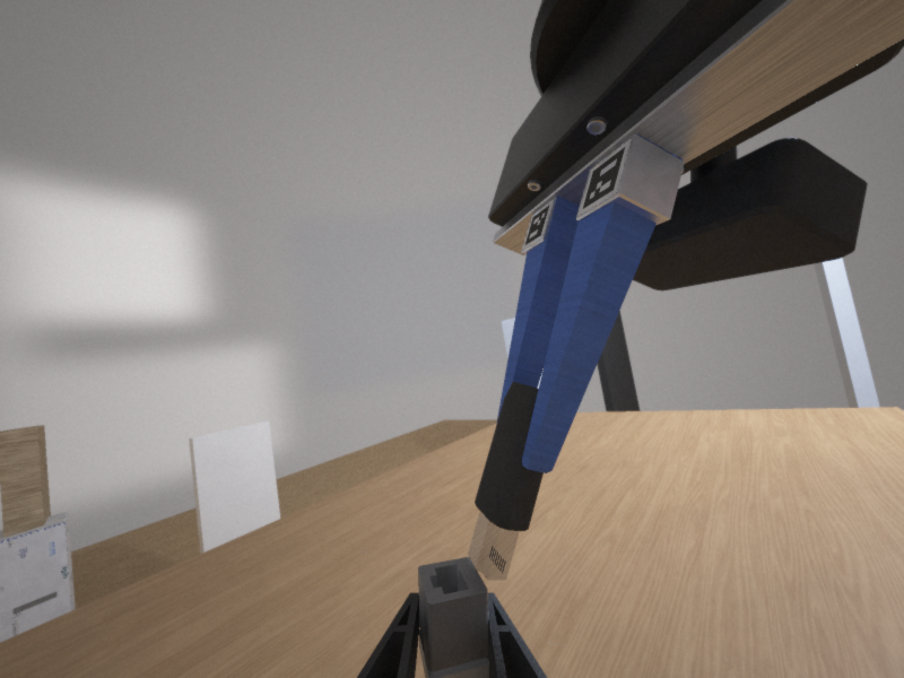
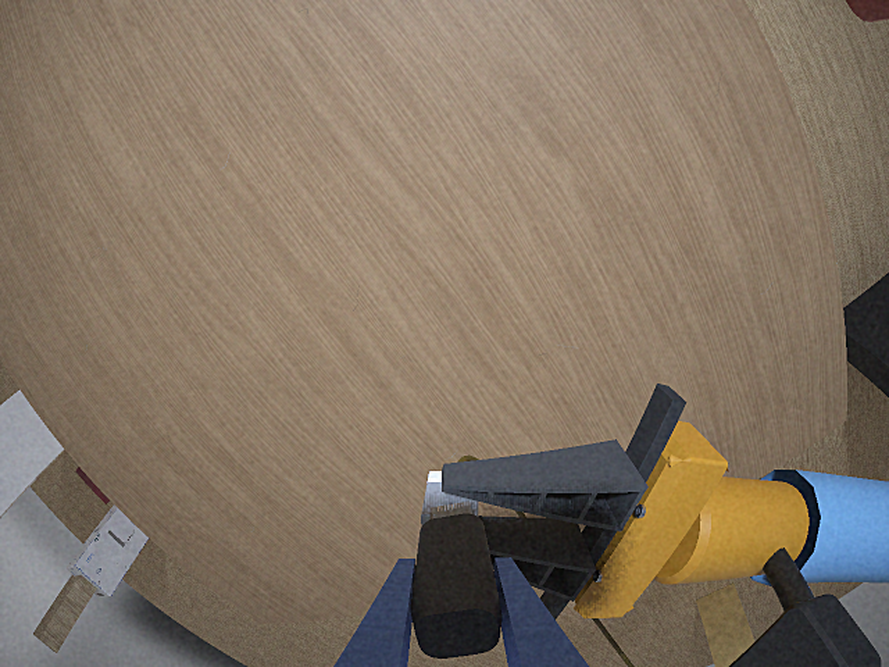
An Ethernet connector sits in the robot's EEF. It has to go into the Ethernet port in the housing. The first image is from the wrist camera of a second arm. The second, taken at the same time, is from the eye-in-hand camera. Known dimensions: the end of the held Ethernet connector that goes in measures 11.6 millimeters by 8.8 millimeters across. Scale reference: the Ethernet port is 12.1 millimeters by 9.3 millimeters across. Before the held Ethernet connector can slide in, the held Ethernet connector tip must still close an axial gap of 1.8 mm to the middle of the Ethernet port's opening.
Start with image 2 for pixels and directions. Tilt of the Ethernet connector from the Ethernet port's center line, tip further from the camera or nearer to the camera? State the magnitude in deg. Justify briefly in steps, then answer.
If it were straight, the Ethernet connector would be seen about 43° from end-on
It's seen about 25° from end-on
Its rear end leans 43 - 25 = 18° nearer to the camera, so its tip points further from the camera
Answer: Further, 18 deg

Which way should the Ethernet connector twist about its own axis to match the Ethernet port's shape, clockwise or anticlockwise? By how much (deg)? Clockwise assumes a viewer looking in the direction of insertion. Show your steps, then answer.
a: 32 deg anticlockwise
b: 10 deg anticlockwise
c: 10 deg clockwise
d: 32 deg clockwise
Across its tip, its midline runs from x=432, y=516 to x=471, y=510
Matched to the Ethernet port, that would run from x=432, y=513 to x=472, y=513
So it's rolled about 10° anticlockwise
Answer: c

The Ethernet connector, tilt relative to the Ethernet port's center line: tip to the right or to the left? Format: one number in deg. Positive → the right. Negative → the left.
-3

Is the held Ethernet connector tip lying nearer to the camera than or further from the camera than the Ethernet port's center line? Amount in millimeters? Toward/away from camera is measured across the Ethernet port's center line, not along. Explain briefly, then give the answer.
Image 2: tip at x=452, y=513, Ethernet port at x=449, y=534
Image 1: tip at x=486, y=566, Ethernet port at x=450, y=578
Let g be the gap along the axis, d the offset away from image 2's camera, and s the offset to the right in image 2
s ≈ 0.2 mm
In image 2 it looks -6.2 mm out along the axis: 0.71 g + 0.7 d = -6.2
In image 1 it looks 10.4 mm across the axis (right is positive): -0.98 d + 0.17 s = 10.4
Solving: g = 1.7 mm, d = -10.6 mm
Answer: Nearer, 10.6 mm
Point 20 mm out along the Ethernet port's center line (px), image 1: x=449, y=506
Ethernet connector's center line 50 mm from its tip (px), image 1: x=531, y=402
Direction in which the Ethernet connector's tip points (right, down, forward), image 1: [-0.29, 0.95, -0.09]
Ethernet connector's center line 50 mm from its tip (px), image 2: x=456, y=619
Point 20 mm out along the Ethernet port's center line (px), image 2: x=444, y=583
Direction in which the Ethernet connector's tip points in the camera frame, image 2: [0.00, 0.00, 1.00]
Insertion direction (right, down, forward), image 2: [0.08, -0.31, 0.95]
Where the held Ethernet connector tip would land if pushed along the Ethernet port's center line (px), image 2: x=452, y=509
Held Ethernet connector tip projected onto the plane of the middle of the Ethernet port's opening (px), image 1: x=486, y=573

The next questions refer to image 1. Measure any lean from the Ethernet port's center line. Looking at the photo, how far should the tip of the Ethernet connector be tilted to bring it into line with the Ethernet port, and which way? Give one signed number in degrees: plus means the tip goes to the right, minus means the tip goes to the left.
18°

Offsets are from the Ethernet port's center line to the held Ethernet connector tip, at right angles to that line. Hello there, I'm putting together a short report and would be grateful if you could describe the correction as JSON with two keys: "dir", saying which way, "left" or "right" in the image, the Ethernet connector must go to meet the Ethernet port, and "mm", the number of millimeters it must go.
{"dir": "left", "mm": 10.4}

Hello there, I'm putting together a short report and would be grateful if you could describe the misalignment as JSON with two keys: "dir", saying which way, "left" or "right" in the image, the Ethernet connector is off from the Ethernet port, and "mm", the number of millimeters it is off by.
{"dir": "right", "mm": 10.4}
